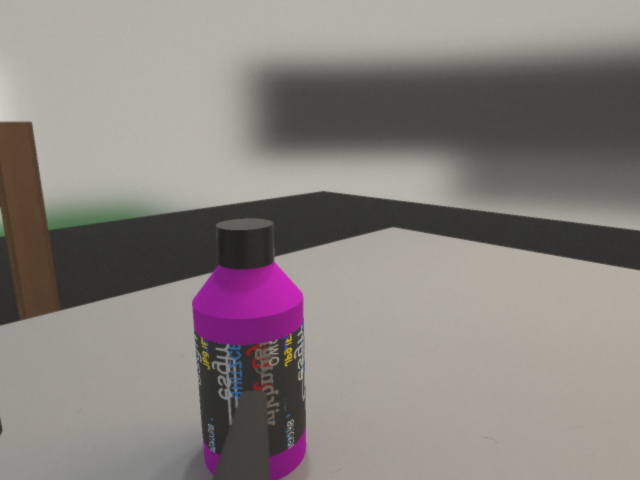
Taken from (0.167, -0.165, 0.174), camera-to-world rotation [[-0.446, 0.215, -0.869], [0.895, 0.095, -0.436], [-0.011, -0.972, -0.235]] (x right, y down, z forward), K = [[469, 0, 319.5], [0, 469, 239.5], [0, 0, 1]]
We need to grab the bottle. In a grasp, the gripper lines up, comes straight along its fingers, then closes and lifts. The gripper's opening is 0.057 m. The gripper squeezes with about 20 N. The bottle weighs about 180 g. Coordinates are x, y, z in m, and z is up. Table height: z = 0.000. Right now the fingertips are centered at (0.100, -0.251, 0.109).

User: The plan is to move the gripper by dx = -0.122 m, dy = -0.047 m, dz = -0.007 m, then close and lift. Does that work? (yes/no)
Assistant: yes

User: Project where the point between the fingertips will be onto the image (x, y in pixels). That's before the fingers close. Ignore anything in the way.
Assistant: (252, 272)

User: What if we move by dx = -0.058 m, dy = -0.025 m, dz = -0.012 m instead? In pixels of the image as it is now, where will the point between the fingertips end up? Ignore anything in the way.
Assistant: (205, 342)

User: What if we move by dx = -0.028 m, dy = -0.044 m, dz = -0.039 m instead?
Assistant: (109, 436)
